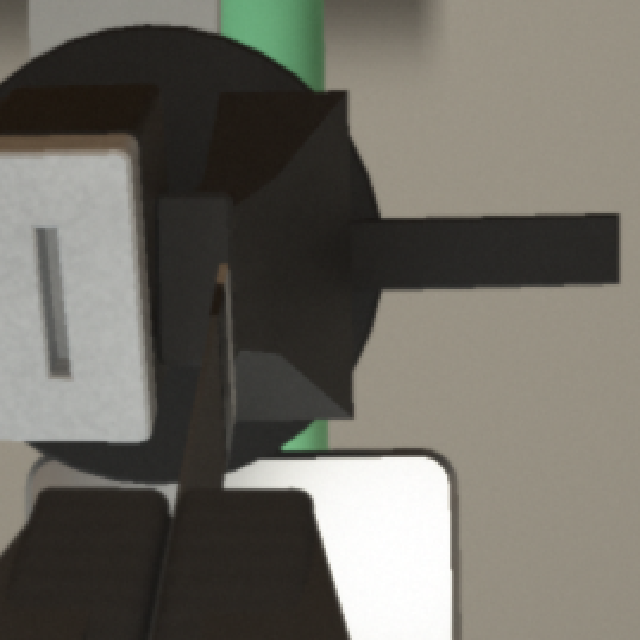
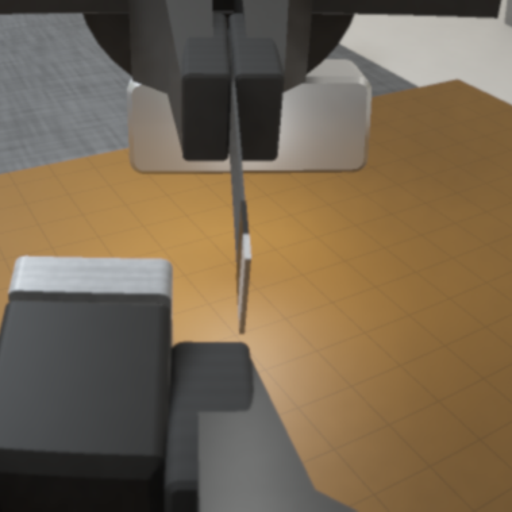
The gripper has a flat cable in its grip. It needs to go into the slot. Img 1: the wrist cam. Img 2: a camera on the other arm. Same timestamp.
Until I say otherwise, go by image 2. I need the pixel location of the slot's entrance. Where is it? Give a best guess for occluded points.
(102, 345)

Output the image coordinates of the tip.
(244, 298)

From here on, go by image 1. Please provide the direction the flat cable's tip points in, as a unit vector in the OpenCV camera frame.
[0.02, -0.30, 0.95]

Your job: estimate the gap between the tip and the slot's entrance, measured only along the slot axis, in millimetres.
7.4 mm

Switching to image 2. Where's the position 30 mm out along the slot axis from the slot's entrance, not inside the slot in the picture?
(121, 177)

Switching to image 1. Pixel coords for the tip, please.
(227, 338)

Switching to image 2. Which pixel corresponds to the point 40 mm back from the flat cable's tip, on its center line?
(231, 109)

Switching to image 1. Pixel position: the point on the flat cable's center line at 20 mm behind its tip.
(207, 460)

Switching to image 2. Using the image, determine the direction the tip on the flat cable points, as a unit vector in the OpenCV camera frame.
[-0.04, 0.57, -0.82]

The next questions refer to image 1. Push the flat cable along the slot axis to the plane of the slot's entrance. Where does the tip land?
(233, 302)

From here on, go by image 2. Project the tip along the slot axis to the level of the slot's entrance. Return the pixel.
(247, 347)

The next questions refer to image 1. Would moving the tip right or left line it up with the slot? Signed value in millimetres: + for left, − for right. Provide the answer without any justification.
15.0

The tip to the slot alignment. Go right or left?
left

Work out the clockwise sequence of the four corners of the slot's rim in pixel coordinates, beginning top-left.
(35, 228), (56, 228), (70, 376), (50, 376)

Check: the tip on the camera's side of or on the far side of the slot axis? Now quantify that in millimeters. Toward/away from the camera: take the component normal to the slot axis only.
camera's side, 5.6 mm

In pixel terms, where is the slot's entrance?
(52, 304)
